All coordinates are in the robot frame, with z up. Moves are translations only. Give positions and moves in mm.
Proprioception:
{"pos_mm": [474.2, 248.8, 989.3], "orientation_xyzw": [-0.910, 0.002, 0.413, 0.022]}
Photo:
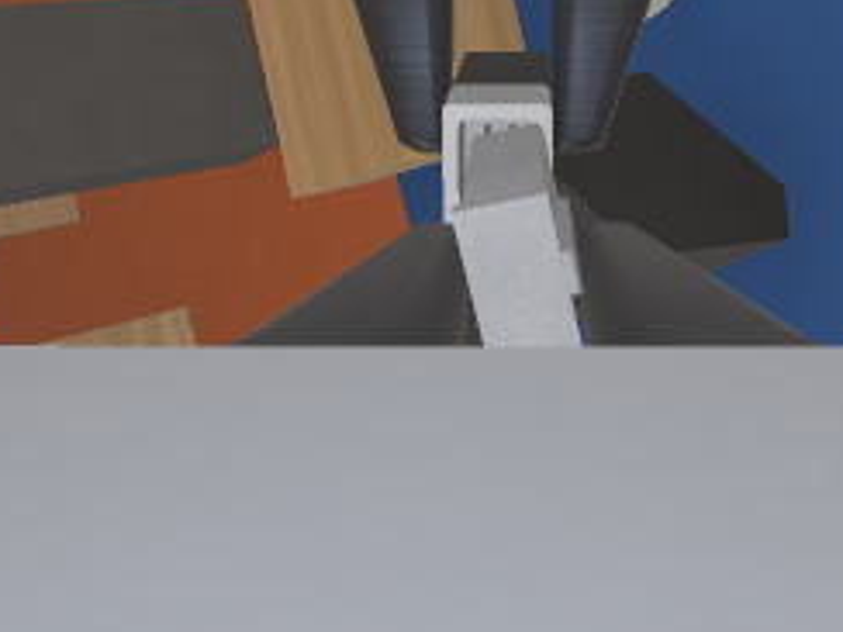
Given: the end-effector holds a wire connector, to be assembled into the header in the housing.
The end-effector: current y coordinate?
248.8 mm

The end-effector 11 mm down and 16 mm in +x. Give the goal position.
[490.2, 248.8, 978.3]
